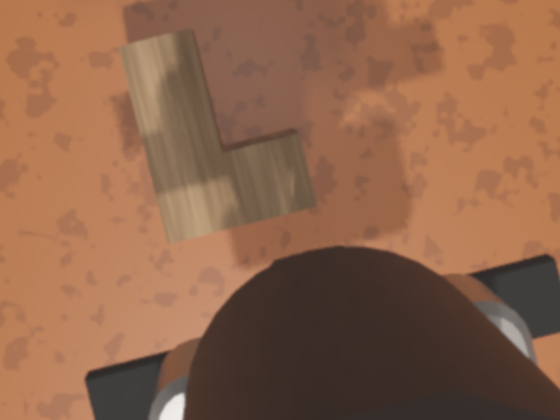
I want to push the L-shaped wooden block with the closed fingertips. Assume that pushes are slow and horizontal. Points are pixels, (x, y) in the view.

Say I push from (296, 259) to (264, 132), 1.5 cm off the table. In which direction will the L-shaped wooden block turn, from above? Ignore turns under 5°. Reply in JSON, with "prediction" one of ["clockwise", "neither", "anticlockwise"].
{"prediction": "anticlockwise"}
